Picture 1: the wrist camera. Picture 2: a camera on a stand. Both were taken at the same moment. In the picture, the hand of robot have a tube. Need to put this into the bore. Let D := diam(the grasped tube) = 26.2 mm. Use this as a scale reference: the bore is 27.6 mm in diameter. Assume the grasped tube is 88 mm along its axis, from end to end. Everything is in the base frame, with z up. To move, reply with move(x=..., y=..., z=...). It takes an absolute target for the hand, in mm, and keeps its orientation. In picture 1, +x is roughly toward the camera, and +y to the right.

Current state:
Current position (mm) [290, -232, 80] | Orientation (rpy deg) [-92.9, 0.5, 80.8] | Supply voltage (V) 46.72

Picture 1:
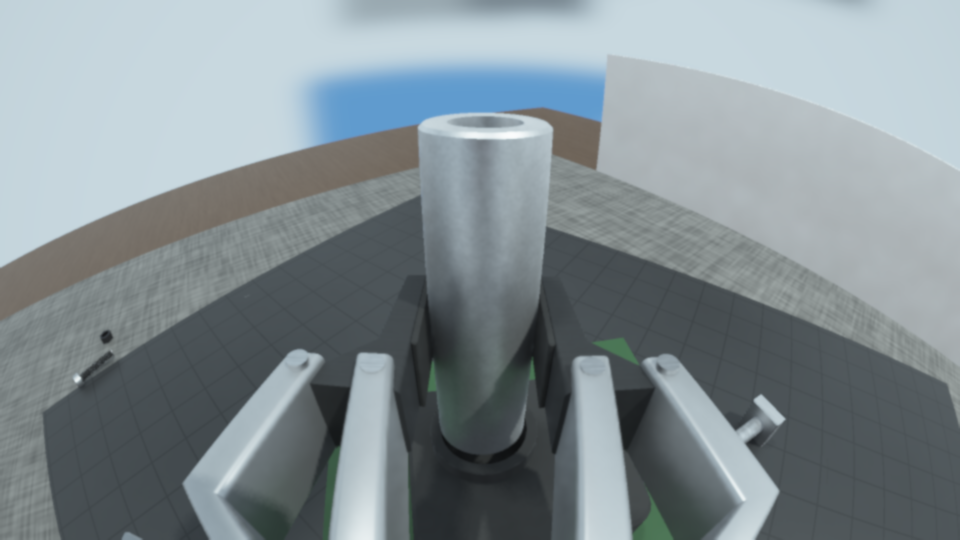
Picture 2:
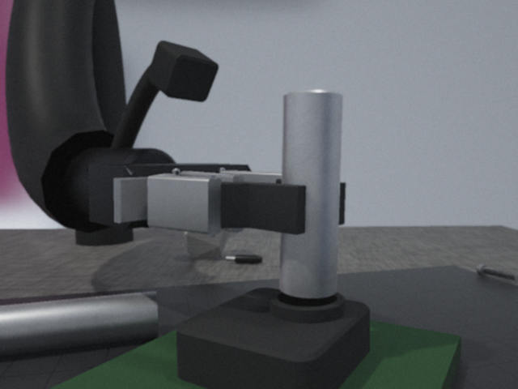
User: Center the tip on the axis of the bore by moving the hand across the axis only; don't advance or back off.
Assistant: move(x=290, y=-231, z=80)
